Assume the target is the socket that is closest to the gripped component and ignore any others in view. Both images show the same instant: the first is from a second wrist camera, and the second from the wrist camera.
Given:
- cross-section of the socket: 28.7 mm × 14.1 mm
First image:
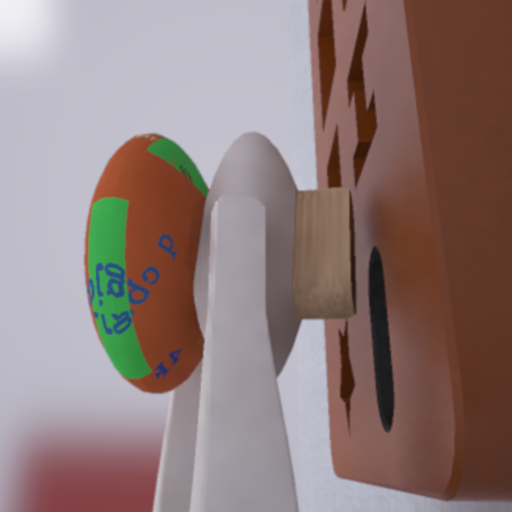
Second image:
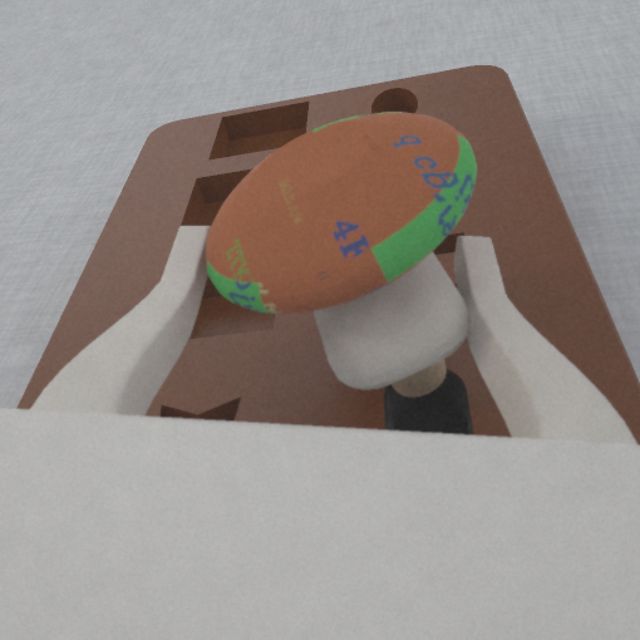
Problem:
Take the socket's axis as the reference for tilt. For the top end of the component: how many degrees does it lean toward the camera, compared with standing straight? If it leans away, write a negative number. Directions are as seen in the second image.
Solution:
-2°
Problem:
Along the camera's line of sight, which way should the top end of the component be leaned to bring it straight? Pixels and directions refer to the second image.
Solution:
Toward the camera
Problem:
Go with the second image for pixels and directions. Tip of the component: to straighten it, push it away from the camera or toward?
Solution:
Away
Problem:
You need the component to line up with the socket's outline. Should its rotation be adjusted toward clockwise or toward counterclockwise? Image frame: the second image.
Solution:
It should be adjusted toward clockwise.
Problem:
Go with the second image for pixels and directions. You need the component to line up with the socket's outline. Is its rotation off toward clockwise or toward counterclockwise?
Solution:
It's off toward counterclockwise.
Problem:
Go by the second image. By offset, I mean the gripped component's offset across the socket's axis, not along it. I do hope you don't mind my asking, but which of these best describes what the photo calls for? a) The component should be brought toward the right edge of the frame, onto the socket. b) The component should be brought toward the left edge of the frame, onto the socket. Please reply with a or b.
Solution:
a
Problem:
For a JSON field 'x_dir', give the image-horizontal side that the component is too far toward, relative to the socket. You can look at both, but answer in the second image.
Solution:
left
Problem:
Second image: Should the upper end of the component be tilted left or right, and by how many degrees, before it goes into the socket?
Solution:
Right, 13 degrees
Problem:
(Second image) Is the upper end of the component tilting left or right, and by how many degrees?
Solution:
Left, 13 degrees
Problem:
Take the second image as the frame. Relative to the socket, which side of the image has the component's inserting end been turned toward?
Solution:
Right
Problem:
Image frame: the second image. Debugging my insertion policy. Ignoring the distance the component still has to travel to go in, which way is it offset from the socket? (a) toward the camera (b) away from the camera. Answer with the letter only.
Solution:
b
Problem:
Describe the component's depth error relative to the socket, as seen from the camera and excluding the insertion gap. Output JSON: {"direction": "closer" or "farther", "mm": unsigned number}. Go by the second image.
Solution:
{"direction": "farther", "mm": 15}
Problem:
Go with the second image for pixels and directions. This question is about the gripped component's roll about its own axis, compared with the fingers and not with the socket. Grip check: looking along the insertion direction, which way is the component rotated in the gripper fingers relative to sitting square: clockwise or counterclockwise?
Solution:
Counterclockwise
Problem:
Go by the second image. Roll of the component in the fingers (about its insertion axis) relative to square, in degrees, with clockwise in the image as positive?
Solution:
-13°
